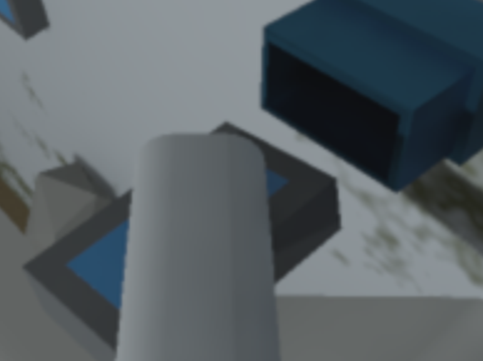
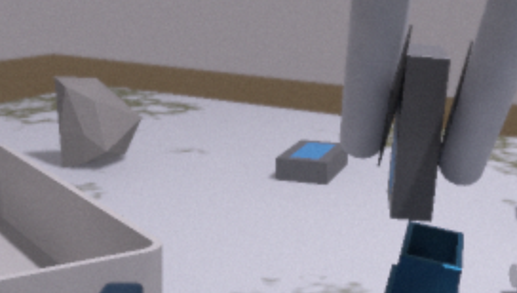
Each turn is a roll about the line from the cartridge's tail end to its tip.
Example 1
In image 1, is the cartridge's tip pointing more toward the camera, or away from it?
Away
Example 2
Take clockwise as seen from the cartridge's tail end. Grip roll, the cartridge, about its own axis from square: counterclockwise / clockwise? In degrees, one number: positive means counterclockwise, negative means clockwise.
8
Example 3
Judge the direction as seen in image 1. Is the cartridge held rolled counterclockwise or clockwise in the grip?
Counterclockwise
